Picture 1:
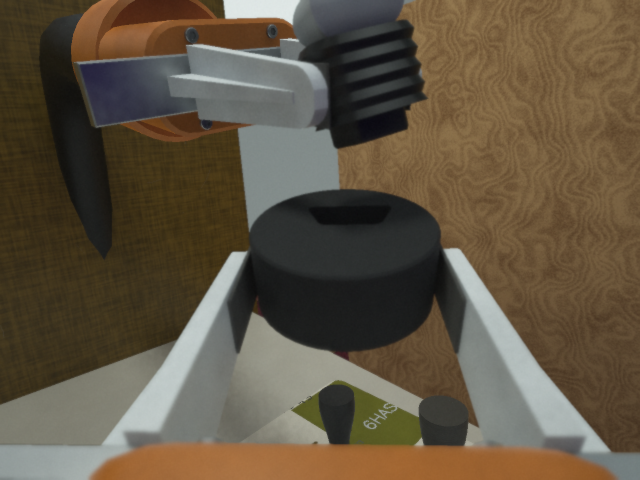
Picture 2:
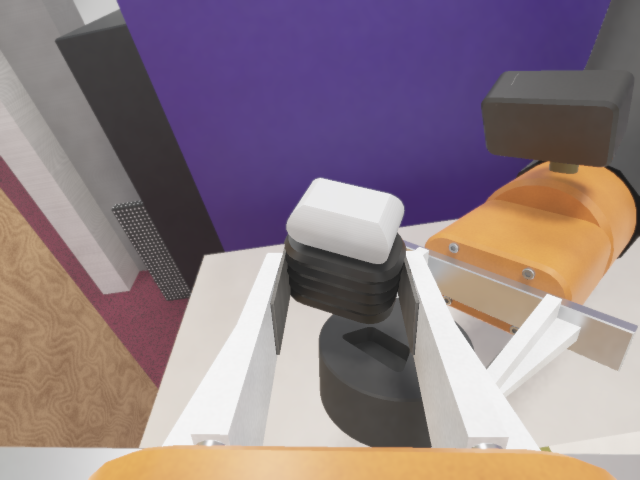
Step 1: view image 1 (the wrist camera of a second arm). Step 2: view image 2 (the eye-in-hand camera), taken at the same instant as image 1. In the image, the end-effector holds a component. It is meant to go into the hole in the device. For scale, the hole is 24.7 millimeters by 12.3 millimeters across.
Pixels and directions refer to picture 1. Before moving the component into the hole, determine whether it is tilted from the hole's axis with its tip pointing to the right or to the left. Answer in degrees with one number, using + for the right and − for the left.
15
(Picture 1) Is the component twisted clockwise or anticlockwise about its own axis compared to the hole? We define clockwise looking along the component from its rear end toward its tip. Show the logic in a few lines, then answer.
Across its tip, its midline runs from [343, 148] to [408, 127]
Matched to the hole, that would run from [340, 147] to [413, 127]
So it's rolled about 24° anticlockwise
Answer: Anticlockwise
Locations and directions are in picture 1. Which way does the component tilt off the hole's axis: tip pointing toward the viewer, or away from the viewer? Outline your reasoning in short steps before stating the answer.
If it were straight, the component would be seen about 75° from end-on
It's seen about 86° from end-on
Its rear end leans 86 - 75 = 11° away from the viewer, so its tip points toward the viewer
Answer: Toward
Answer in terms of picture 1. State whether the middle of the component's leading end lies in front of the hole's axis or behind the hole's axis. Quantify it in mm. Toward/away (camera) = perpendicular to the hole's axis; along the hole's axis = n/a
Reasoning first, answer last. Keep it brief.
Picture 1: tip at [376, 137], hole at [349, 214]
Picture 2: tip at [341, 300], hole at [379, 345]
Let g be the gap along the axis, d the offset away from picture 1's camera, and s the offset to the right in picture 1
s ≈ 7.4 mm
In picture 1 it looks 21.9 mm out along the axis: 0.9 g + 0.44 d - 0.02 s = 21.9
In picture 2 it looks 12.3 mm out along the axis: 0.76 g - 0.5 d + 0.41 s = 12.3
Solving: g = 19.3 mm, d = 10.7 mm
Answer: 10.7 mm behind
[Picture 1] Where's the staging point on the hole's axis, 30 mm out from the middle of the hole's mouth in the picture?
[349, 107]
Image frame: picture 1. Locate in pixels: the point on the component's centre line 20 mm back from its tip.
[359, 64]
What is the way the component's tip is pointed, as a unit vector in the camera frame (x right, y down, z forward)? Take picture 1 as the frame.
[0.27, 0.93, 0.26]
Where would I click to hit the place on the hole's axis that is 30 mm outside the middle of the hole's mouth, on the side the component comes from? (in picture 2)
[384, 267]
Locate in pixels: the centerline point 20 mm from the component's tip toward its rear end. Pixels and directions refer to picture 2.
[344, 256]
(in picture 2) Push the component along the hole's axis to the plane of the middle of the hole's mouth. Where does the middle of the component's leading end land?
[341, 348]
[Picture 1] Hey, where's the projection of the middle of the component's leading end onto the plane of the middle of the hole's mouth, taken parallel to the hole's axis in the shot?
[375, 199]
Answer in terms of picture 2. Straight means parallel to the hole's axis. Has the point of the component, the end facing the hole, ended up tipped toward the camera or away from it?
Away from it
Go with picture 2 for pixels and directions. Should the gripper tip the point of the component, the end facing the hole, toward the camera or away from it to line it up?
Toward the camera
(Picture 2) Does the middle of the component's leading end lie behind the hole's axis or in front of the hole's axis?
In front
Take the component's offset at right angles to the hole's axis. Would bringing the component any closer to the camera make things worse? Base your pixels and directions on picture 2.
Yes
